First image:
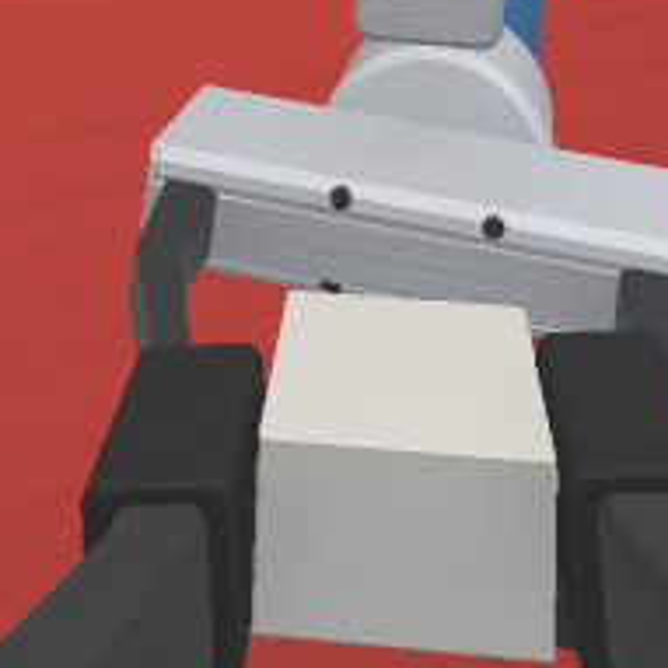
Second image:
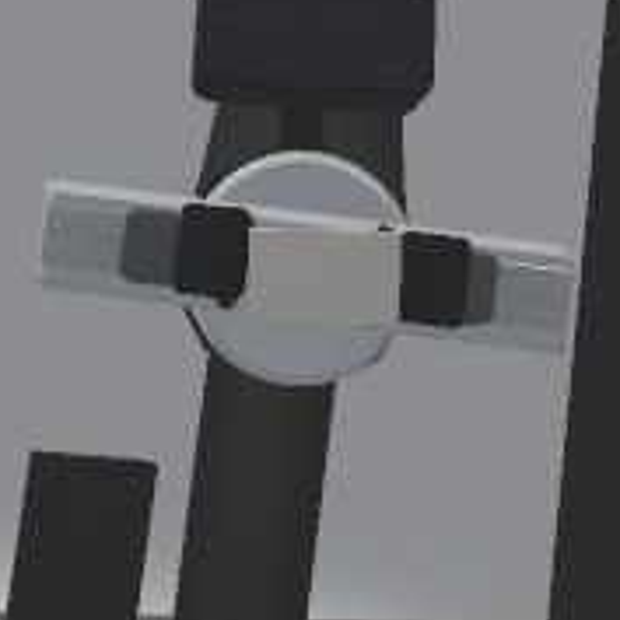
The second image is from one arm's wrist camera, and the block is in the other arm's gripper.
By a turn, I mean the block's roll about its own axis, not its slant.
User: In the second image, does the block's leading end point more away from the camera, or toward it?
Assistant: toward

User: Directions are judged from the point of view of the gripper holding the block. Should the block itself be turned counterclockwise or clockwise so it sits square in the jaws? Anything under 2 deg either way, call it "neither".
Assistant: counterclockwise

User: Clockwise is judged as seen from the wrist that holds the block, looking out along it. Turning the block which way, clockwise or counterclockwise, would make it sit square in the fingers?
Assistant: counterclockwise

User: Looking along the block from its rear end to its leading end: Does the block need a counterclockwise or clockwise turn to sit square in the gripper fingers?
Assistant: counterclockwise

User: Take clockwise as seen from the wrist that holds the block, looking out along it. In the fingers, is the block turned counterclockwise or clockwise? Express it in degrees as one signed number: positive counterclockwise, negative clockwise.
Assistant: -6.0
